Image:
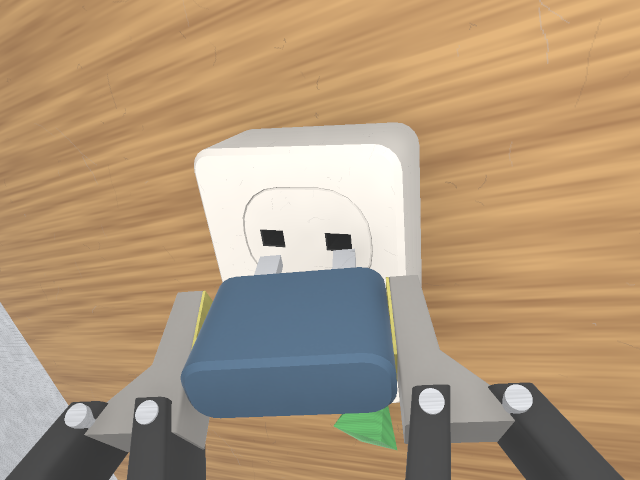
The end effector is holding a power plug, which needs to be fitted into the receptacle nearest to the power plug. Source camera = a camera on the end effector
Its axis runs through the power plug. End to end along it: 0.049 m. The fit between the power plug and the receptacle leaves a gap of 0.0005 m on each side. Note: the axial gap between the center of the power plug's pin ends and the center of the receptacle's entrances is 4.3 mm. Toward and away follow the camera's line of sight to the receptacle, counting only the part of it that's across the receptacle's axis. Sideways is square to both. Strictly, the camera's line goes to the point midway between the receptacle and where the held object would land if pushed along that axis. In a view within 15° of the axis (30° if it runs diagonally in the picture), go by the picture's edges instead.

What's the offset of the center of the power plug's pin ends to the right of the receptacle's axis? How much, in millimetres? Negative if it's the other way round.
+4.1
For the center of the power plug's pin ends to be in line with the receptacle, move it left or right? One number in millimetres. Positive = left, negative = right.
+4.1
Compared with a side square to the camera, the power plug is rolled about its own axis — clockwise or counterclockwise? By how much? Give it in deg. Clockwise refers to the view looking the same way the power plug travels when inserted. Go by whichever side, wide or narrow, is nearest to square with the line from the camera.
counterclockwise, 16 degrees
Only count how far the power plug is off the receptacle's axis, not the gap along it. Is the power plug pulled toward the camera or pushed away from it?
pushed
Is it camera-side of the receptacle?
No.
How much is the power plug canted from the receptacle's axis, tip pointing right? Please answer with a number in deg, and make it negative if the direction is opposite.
-16
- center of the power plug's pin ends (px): (307, 257)
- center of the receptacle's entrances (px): (304, 240)
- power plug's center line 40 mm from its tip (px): (292, 357)
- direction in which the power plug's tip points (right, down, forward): [0.06, -0.50, 0.86]
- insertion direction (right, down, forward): [0.36, -0.44, 0.82]
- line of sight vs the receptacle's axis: 36 degrees
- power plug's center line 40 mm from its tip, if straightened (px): (238, 343)
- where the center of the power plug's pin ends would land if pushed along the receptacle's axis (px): (313, 250)
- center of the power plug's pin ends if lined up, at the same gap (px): (298, 246)
